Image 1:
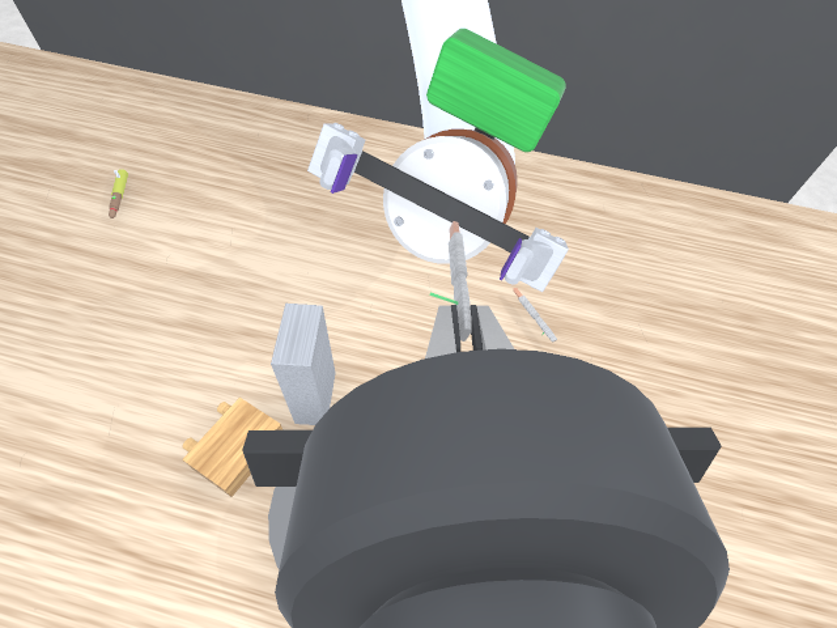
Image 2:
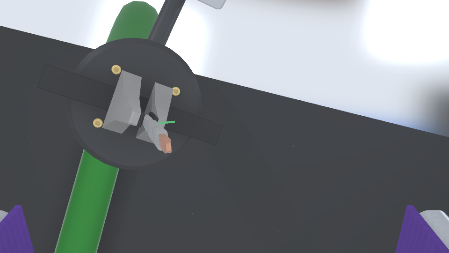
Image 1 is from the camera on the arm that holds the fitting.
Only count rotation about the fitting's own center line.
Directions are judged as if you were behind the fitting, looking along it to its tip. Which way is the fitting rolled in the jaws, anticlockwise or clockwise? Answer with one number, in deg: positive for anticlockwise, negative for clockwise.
-23
